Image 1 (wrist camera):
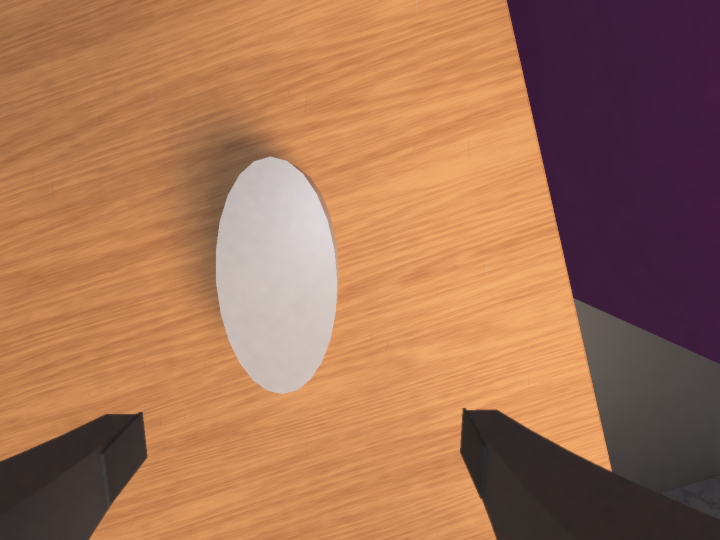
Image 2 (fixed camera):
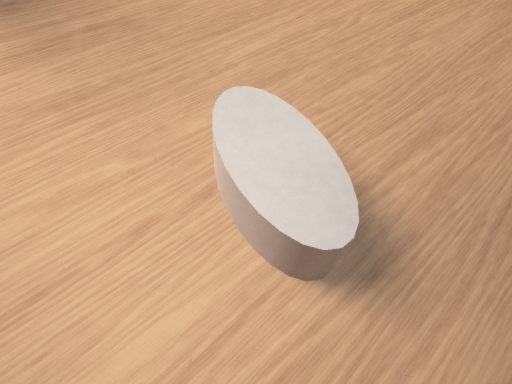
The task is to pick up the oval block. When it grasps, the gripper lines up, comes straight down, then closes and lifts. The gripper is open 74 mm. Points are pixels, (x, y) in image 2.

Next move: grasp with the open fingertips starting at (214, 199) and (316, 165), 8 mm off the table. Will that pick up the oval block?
Yes
